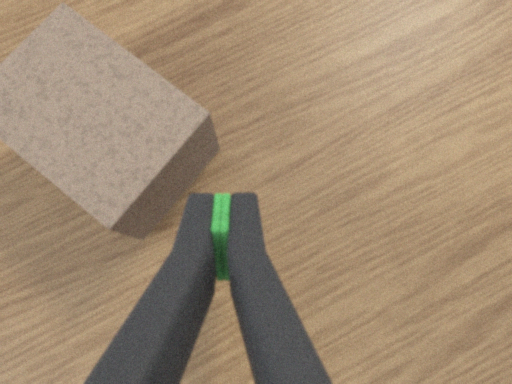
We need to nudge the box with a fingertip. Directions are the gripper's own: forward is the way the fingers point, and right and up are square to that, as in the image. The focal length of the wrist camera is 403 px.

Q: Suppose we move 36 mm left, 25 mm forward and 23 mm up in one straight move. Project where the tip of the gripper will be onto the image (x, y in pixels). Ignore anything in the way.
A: (119, 122)

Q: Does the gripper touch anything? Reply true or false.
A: true
